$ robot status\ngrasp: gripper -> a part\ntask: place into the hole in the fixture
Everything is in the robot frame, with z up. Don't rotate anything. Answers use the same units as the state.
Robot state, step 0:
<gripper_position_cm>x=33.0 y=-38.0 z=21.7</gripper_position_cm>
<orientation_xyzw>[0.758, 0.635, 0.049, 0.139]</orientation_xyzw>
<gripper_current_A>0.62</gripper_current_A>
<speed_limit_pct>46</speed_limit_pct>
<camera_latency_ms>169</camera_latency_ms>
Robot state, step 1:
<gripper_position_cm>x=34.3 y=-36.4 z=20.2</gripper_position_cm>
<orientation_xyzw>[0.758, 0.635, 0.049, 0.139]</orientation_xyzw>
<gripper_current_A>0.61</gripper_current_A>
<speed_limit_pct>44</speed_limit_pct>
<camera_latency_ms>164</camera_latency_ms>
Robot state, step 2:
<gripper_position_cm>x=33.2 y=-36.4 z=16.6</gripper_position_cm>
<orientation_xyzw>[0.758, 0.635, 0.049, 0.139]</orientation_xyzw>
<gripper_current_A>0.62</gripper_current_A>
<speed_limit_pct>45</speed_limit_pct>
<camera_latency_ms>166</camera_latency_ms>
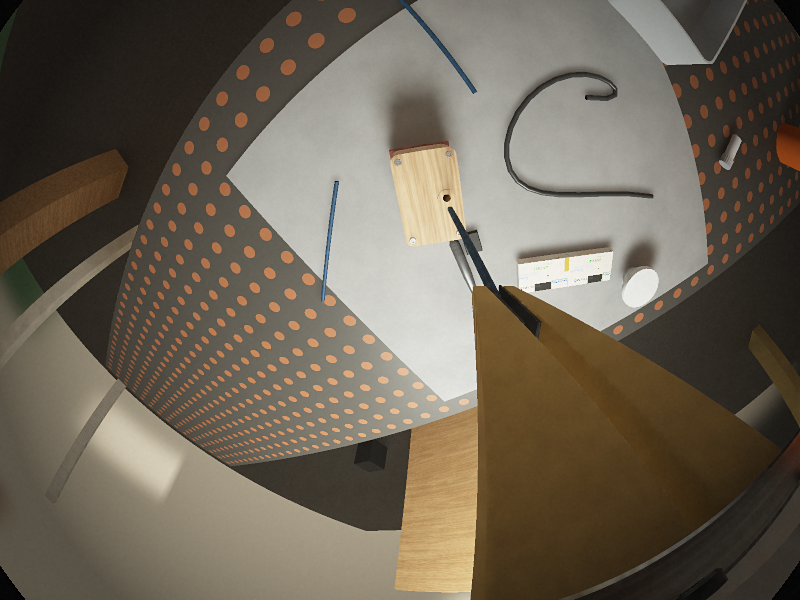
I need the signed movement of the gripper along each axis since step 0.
x=0.2 y=1.6 z=-5.1
